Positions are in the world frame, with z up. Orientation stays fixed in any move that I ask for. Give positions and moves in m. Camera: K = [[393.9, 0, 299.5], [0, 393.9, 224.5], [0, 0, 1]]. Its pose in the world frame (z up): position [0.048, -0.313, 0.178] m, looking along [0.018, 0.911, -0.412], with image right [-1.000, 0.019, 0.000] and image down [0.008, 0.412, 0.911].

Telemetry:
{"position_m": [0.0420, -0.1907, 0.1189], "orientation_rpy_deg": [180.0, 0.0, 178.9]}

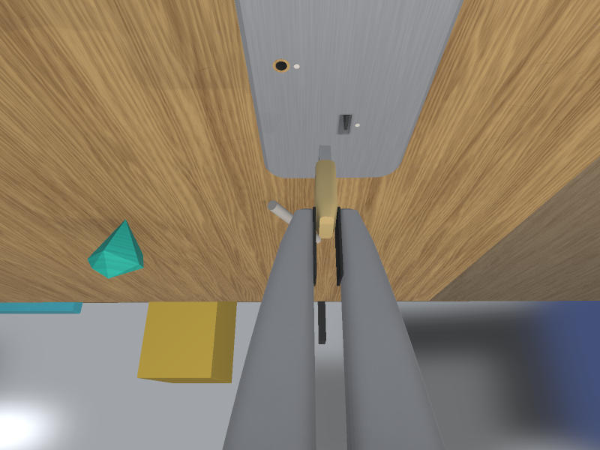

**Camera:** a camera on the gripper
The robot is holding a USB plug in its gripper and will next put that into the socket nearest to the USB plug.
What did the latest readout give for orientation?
[180.0, 0.0, 178.9]
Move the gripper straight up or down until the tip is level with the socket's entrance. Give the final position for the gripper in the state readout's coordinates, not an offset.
[0.0420, -0.1907, 0.1010]
